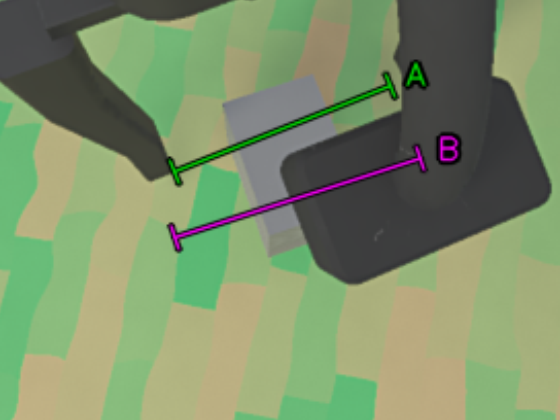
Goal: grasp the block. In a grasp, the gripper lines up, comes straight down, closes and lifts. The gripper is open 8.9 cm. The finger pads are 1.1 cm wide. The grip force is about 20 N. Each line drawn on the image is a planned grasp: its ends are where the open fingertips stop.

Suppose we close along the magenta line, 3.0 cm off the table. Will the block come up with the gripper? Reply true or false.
true
